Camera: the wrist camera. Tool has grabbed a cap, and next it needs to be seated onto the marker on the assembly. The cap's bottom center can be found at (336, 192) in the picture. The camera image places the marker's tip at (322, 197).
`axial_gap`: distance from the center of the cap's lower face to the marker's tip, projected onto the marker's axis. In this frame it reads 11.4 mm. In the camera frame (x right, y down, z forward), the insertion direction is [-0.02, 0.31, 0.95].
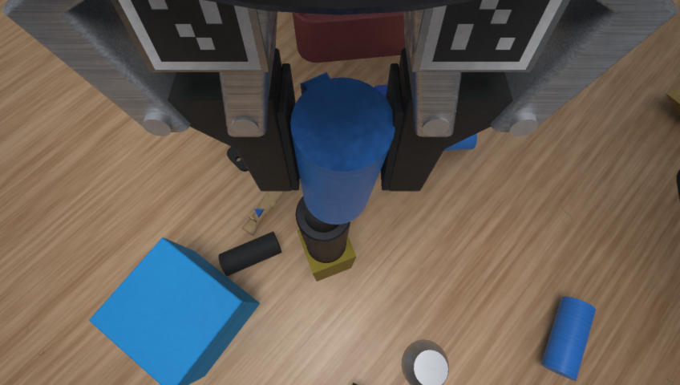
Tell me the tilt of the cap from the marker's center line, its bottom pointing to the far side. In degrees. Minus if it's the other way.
0.2
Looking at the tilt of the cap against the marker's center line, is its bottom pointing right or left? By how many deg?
left, 1.2°
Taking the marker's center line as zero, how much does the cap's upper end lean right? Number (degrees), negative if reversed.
1.2
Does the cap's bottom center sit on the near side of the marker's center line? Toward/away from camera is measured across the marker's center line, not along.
yes
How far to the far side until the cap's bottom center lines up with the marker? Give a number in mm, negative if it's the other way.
2.0
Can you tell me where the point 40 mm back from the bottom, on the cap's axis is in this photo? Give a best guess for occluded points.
(342, 133)
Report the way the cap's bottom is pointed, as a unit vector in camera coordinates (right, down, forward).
[-0.04, 0.31, 0.95]
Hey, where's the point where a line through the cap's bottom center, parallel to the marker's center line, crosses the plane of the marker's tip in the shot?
(335, 202)
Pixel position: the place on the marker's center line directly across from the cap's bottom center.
(321, 186)
